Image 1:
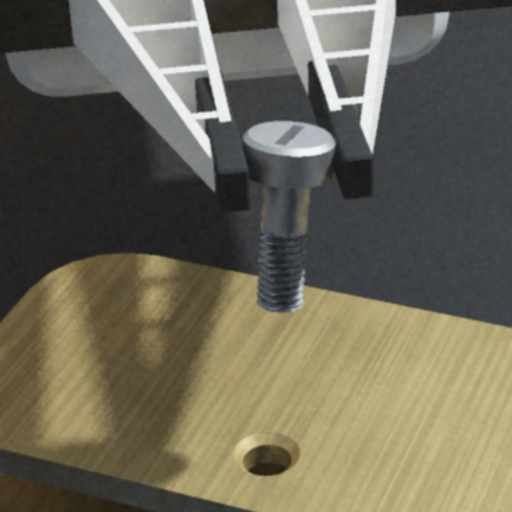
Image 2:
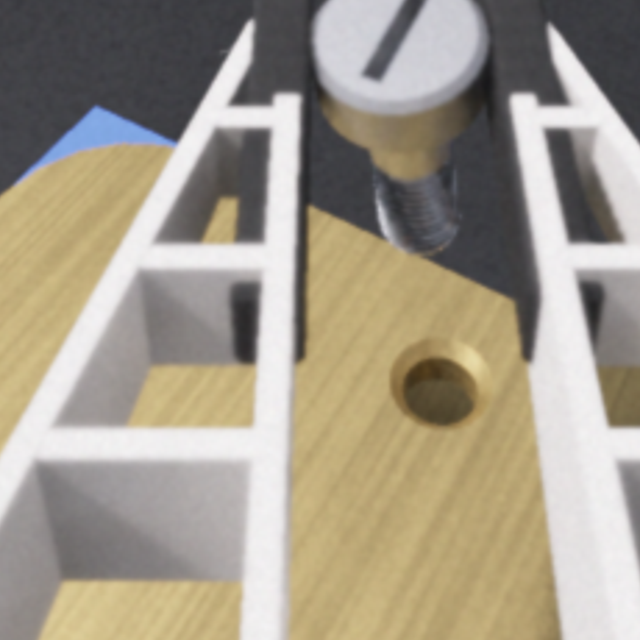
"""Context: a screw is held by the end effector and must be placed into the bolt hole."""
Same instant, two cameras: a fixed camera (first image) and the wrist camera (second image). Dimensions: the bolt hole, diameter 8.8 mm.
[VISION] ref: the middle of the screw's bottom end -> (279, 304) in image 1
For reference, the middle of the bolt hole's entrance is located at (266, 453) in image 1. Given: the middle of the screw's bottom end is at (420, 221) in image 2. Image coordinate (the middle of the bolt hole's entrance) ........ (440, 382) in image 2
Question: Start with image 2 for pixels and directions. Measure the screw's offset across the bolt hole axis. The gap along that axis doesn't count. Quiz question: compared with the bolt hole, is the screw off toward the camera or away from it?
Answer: Toward it
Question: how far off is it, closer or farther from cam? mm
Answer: closer, 3.0 mm
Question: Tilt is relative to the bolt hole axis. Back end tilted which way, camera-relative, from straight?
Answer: Toward the camera.
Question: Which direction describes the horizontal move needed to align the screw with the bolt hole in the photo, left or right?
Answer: Right
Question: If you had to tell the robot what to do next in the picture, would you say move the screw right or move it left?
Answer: I'd say move it right.
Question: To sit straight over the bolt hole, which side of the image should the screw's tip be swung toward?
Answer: Left
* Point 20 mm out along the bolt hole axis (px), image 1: (262, 365)
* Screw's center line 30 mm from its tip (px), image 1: (289, 137)
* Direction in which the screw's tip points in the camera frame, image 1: [-0.07, 0.92, 0.40]
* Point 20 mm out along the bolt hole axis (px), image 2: (449, 270)
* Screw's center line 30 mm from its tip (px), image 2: (397, 36)
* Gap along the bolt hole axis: 30.7 mm
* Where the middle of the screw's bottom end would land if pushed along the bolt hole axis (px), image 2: (410, 402)
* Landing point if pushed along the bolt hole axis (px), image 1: (284, 442)
